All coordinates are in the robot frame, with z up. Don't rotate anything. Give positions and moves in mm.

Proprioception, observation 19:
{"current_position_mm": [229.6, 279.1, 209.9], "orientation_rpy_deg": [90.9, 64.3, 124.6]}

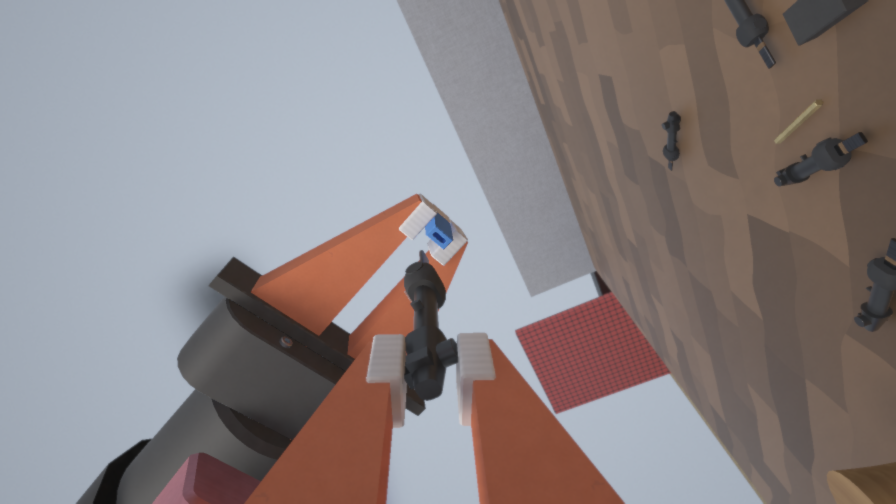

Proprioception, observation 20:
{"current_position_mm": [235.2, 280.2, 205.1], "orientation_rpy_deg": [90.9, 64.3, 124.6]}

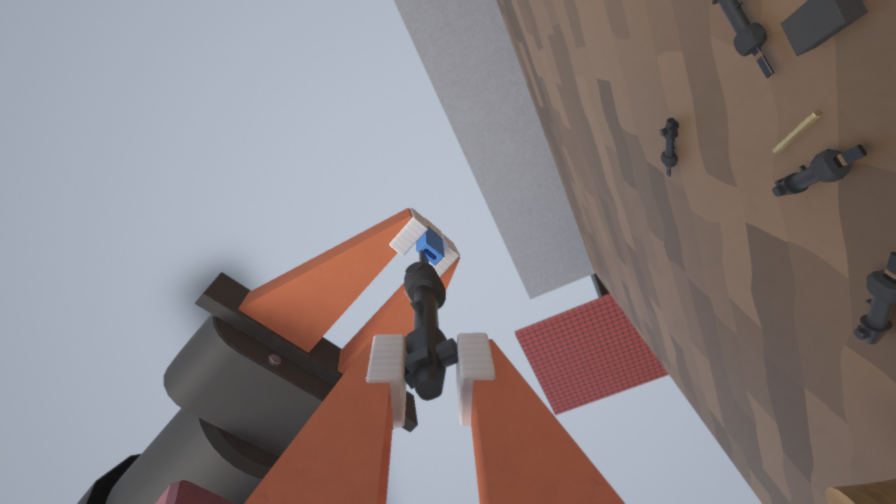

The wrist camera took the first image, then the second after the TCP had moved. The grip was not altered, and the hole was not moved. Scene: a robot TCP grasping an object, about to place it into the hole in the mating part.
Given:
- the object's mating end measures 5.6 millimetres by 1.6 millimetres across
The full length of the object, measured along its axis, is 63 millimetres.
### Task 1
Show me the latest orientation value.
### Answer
[90.9, 64.3, 124.6]

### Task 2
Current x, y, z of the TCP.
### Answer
[235.2, 280.2, 205.1]

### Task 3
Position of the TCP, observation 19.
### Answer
[229.6, 279.1, 209.9]
